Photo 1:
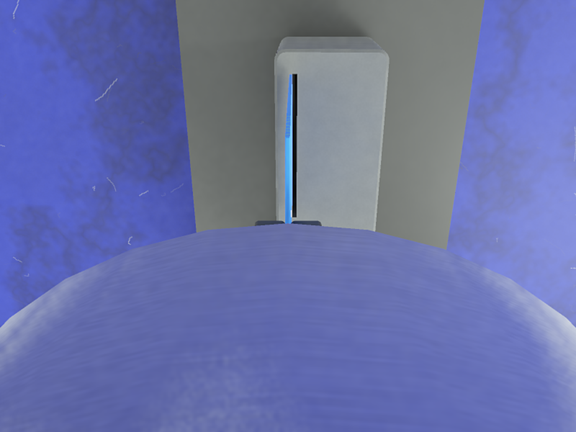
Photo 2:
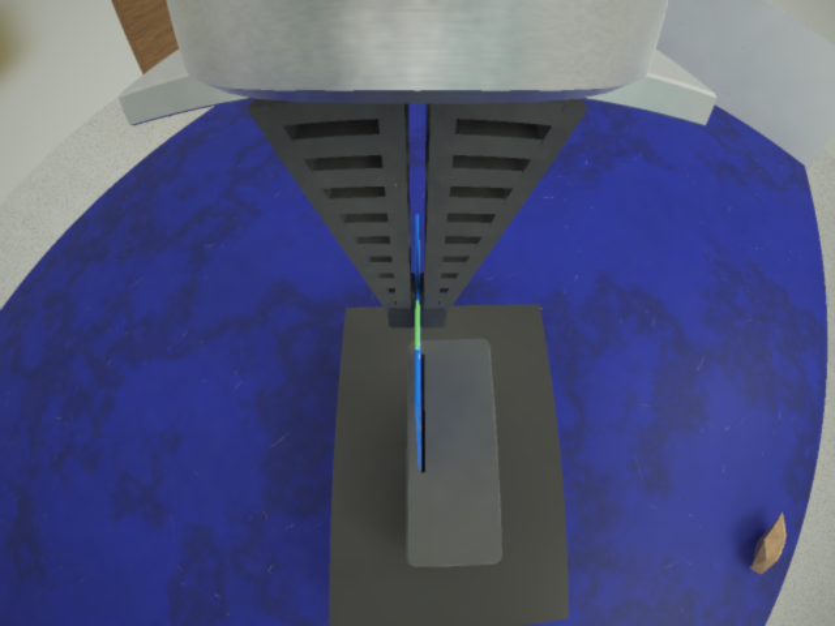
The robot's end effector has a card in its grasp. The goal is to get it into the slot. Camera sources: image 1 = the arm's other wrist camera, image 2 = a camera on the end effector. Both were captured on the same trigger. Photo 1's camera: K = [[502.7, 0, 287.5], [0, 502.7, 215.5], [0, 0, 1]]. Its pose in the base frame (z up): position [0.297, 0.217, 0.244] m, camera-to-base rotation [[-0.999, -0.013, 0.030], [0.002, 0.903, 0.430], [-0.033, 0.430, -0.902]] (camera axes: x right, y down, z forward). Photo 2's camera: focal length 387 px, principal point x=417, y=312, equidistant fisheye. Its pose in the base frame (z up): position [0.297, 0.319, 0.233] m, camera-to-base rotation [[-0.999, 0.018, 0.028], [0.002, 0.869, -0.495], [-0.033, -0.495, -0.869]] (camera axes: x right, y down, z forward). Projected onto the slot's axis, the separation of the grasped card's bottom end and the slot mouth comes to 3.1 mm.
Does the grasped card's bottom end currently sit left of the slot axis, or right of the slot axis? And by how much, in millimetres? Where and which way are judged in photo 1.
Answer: Left, 1 mm
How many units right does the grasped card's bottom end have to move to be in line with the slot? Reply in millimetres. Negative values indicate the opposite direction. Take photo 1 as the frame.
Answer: 1
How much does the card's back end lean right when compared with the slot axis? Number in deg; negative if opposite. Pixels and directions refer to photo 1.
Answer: 1
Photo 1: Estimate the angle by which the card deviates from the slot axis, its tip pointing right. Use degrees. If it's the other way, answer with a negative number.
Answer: -1
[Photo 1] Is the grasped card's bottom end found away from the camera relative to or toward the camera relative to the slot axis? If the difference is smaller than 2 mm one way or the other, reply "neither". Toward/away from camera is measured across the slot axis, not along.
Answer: neither
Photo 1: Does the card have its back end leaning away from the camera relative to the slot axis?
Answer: No
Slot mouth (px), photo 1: x=294, y=150
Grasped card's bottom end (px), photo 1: x=290, y=151
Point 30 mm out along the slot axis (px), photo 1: x=292, y=180
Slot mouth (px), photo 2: x=423, y=411
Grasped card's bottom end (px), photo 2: x=419, y=408
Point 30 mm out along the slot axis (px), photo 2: x=421, y=389
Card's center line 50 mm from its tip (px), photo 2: x=418, y=359
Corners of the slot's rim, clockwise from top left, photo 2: x=420, y=355, x=424, y=355, x=425, y=471, x=421, y=471
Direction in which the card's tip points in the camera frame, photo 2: [0.01, 0.53, 0.85]
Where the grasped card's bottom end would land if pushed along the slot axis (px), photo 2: x=419, y=410
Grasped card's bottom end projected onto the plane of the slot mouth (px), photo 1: x=290, y=148
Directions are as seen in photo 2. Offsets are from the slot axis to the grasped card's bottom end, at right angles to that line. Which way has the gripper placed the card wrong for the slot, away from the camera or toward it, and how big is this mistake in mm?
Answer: Away from the camera, 1 mm.
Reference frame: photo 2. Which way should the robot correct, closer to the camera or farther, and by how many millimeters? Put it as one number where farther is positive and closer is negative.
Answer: -1 mm
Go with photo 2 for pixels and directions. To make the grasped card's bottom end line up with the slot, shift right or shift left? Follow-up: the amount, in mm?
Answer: Right, 1 mm
